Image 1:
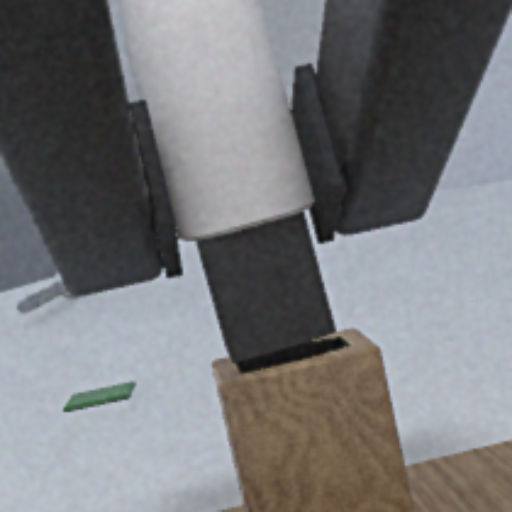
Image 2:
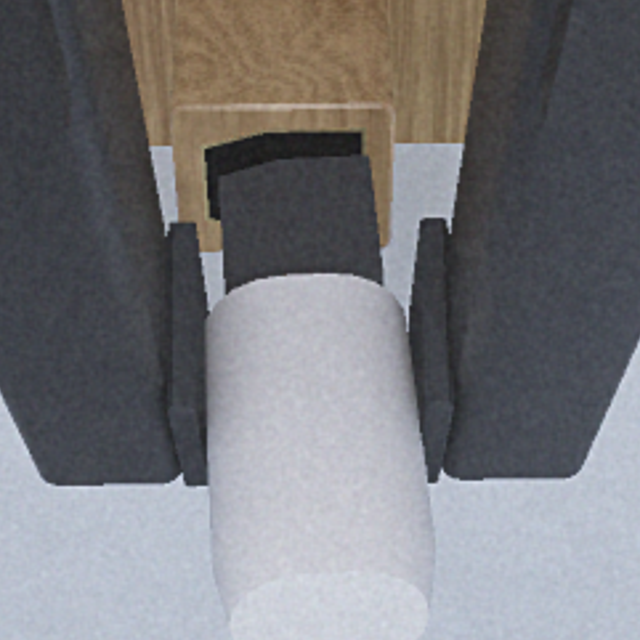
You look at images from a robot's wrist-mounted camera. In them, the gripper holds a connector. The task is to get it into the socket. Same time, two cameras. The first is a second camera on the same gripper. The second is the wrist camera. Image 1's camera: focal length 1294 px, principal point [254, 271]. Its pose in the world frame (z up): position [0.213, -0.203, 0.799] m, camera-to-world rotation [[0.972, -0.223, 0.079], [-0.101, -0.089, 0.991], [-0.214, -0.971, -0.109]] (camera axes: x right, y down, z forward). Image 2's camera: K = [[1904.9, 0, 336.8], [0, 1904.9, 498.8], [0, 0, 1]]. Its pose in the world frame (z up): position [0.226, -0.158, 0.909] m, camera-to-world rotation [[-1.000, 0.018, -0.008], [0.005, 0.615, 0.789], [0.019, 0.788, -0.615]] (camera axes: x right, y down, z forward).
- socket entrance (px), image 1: [291, 353]
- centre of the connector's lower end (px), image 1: [280, 342]
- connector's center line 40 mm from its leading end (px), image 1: [203, 60]
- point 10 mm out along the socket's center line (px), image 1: [276, 283]
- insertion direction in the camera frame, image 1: [0.21, 0.97, 0.11]
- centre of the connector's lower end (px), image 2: [294, 204]
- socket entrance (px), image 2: [284, 182]
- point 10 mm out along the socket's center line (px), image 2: [284, 254]
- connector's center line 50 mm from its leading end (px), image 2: [329, 617]
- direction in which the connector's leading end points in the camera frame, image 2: [-0.07, -0.79, 0.61]
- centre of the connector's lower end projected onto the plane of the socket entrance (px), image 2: [294, 193]
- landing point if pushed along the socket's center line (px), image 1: [283, 353]
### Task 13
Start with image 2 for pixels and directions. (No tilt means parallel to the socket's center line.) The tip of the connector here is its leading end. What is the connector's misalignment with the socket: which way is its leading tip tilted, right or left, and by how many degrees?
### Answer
Left, 3 degrees
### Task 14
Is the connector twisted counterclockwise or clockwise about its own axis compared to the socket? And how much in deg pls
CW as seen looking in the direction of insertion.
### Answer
0°
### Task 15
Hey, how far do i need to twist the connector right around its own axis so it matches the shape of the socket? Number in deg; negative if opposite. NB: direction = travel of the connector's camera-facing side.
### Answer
0
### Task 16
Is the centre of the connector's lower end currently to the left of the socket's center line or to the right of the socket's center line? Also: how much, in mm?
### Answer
right, 1.0 mm
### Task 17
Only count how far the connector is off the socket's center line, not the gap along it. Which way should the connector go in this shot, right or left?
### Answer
It should go left.
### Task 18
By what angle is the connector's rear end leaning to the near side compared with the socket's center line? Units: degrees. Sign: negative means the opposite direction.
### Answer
0
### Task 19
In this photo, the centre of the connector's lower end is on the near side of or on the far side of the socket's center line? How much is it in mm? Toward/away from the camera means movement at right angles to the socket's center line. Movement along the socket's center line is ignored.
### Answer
far side, 1.4 mm
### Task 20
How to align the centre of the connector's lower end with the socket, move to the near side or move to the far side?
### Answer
near side
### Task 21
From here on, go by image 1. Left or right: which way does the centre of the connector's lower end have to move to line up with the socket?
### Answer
right
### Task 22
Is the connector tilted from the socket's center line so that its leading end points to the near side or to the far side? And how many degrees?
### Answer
0°
